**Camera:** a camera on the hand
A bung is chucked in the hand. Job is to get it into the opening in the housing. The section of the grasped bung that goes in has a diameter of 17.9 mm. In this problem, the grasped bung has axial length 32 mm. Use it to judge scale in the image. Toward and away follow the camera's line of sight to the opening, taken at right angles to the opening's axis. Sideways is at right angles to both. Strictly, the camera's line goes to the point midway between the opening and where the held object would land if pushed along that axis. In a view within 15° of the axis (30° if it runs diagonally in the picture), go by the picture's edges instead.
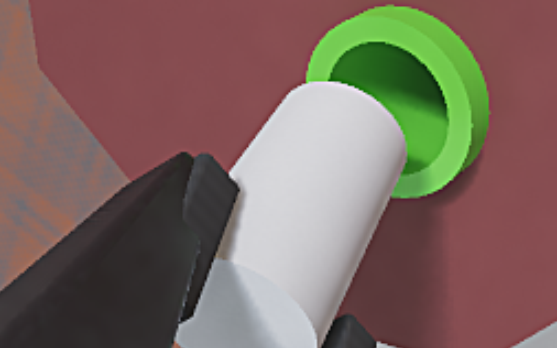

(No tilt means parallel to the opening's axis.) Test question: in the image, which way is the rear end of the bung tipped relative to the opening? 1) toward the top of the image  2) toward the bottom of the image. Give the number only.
2
